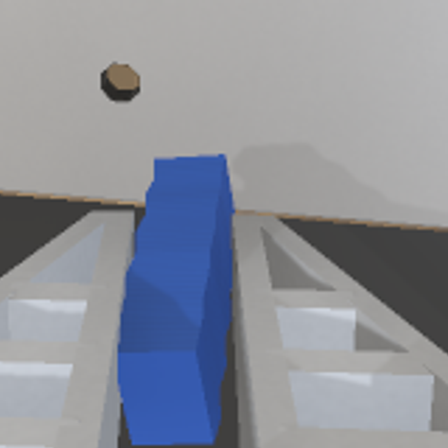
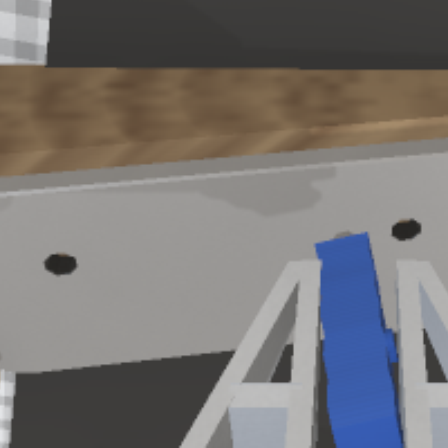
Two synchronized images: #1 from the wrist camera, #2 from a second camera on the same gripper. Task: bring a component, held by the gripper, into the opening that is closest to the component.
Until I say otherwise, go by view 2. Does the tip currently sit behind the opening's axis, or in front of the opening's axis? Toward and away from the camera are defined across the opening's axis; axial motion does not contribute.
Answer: In front
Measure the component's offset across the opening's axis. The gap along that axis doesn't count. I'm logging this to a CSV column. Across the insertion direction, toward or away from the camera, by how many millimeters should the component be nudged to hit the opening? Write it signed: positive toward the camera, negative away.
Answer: -8
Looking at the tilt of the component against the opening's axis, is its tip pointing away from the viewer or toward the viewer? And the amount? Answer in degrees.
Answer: 8.3° away
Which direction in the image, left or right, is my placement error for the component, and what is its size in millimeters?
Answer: Left, 9 mm
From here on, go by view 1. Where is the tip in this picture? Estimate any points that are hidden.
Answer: (202, 172)
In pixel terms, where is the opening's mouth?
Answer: (120, 82)
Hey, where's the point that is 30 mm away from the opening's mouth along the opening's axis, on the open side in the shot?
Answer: (51, 216)
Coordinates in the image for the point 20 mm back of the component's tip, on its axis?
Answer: (178, 306)
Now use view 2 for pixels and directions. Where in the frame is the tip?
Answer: (344, 241)
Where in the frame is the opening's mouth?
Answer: (406, 229)
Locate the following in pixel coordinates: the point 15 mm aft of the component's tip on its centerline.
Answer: (355, 332)
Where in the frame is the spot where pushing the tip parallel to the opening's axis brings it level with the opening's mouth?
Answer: (339, 204)
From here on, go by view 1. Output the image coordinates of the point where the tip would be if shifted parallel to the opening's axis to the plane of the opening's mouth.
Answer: (208, 145)
